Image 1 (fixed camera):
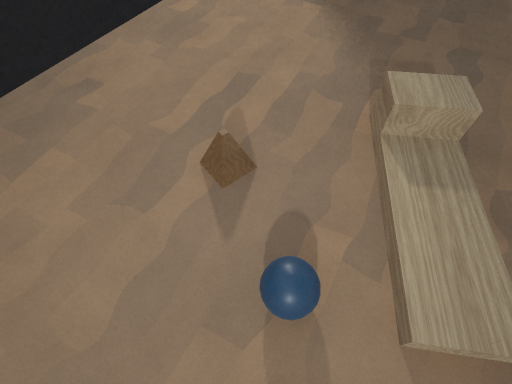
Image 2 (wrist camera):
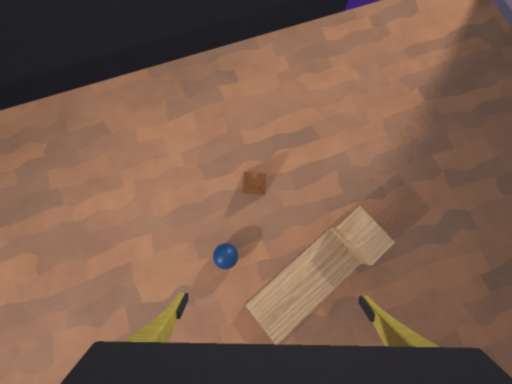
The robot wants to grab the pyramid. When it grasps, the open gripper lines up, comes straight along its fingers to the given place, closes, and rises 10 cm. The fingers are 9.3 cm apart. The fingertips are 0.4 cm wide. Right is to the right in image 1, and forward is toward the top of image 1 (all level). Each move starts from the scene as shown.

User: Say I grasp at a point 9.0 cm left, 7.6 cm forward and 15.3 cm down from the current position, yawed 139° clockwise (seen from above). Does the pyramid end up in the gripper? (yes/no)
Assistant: no

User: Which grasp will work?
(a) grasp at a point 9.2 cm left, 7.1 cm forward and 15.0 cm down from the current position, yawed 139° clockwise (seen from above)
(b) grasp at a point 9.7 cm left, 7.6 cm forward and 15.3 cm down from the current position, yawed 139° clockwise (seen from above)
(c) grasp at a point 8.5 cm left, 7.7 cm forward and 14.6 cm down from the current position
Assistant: (c)

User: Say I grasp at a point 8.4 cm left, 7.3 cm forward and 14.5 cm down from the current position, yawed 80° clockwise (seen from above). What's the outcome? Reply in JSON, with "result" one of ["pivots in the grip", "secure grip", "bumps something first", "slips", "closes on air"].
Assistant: {"result": "secure grip"}
